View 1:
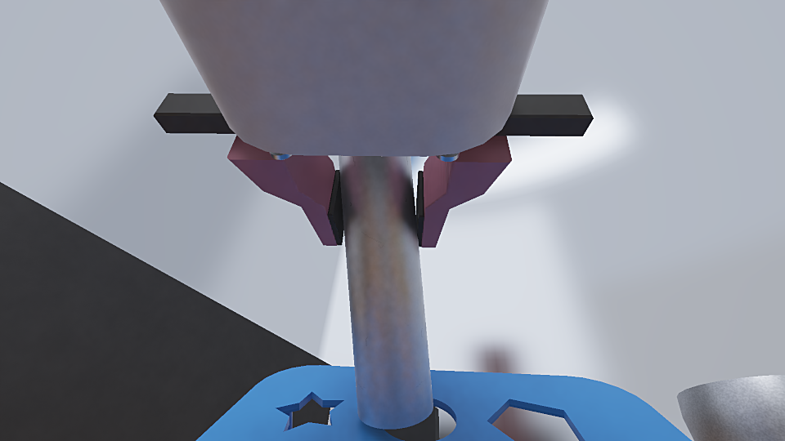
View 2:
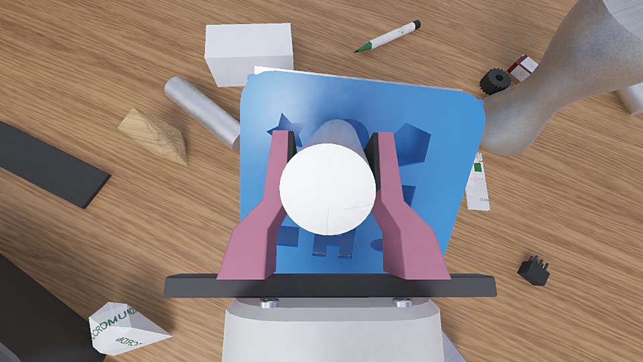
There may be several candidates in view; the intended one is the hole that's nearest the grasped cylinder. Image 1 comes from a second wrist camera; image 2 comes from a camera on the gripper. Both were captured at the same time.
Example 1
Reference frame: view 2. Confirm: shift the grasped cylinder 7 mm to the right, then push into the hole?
Not yet. Swing the grasped cylinder's back end 4° to the right and 4° toward the bottom of the picture, pivoting on its tip. Then make that move, and slide it straight in.

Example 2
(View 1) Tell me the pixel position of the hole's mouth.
(417, 416)

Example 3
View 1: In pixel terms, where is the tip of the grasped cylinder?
(395, 407)

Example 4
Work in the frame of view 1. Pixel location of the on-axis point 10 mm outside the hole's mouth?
(417, 385)

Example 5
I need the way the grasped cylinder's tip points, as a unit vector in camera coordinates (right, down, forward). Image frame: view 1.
[0.09, 0.99, -0.07]

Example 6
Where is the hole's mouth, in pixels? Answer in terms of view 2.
(348, 140)

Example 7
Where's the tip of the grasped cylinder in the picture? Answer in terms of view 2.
(336, 140)

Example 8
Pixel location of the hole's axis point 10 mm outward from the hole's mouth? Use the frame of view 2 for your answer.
(349, 143)

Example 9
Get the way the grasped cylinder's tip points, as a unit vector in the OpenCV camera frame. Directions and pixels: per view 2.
[0.08, -0.29, 0.96]

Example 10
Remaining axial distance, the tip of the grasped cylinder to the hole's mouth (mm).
3 mm

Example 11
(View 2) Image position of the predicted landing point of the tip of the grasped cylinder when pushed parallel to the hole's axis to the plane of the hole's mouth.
(336, 139)

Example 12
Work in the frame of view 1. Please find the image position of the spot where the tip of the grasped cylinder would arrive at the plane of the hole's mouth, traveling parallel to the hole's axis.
(395, 416)
